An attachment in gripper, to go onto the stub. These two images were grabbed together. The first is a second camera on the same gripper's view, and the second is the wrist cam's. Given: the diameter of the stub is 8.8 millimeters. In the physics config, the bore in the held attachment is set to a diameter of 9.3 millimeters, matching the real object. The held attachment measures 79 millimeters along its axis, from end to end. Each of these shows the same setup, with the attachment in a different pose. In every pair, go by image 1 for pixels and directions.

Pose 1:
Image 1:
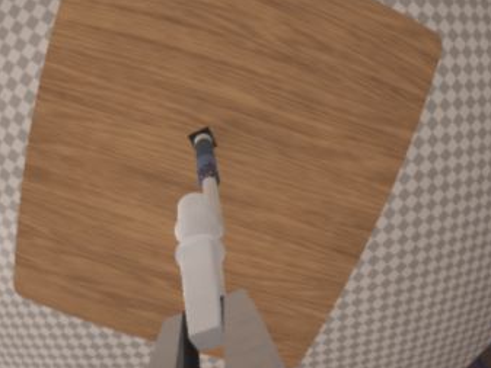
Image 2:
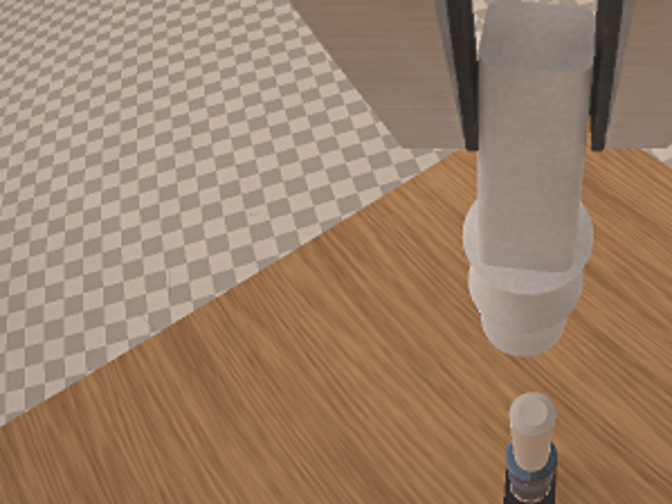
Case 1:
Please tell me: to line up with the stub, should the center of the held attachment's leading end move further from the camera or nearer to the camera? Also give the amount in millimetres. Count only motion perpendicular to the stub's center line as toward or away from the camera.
16.9 mm further
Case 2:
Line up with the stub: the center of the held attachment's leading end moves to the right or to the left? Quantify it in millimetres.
9.3 mm right
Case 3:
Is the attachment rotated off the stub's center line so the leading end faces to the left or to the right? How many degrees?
1.3 deg left
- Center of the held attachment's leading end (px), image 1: (194, 207)
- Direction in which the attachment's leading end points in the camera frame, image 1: [-0.09, -0.45, 0.89]

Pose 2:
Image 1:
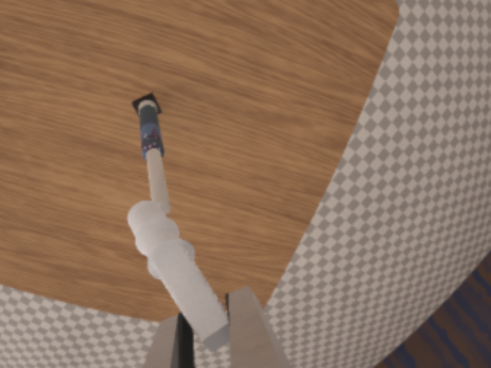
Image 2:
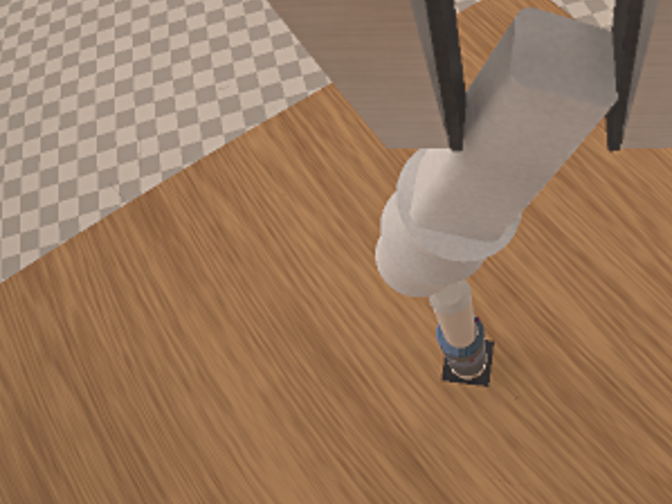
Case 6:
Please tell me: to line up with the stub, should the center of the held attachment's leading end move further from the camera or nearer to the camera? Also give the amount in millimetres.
2.2 mm further
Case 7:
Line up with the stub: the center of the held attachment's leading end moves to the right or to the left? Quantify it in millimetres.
8.5 mm right
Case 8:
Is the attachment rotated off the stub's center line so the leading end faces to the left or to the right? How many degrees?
14.2 deg left
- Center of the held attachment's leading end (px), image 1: (144, 215)
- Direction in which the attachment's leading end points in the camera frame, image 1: [-0.43, -0.40, 0.81]

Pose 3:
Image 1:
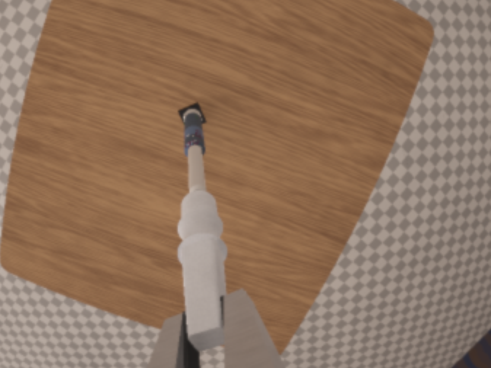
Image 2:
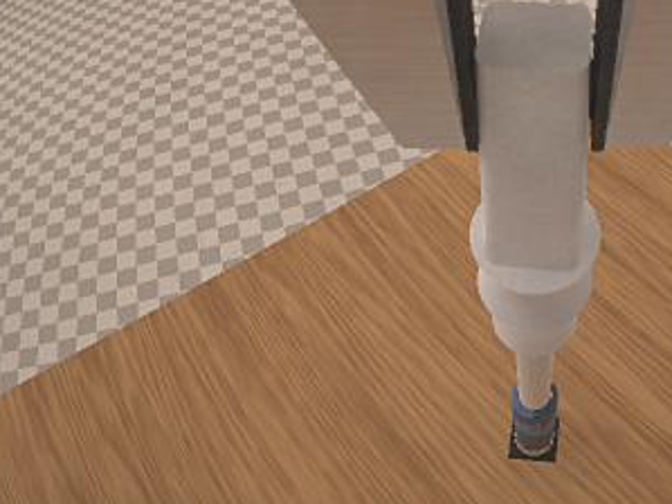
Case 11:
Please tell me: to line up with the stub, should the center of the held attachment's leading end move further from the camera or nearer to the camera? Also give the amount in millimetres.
0.0 mm
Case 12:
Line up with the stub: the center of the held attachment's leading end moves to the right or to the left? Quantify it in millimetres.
0.0 mm
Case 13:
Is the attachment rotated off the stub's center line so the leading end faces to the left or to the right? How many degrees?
0.0 deg
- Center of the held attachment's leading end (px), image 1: (198, 205)
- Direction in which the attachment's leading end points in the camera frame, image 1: [-0.06, -0.47, 0.88]

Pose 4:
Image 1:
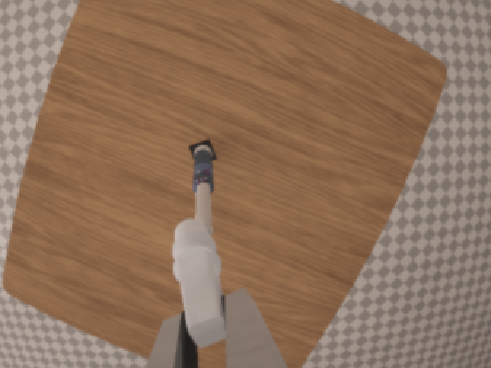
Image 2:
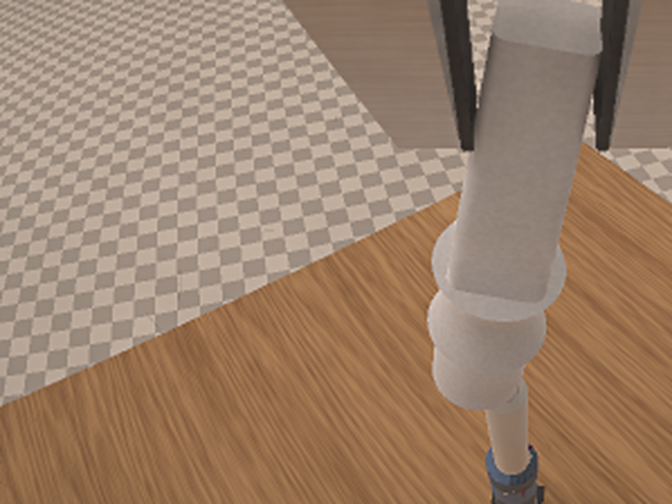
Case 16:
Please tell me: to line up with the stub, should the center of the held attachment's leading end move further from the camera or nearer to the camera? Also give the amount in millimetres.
0.0 mm
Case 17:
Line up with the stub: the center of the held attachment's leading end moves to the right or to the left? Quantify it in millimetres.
6.1 mm right
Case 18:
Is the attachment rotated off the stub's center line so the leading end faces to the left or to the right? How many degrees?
5.2 deg left
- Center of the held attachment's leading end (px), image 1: (191, 234)
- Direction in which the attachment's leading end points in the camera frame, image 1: [-0.11, -0.24, 0.96]
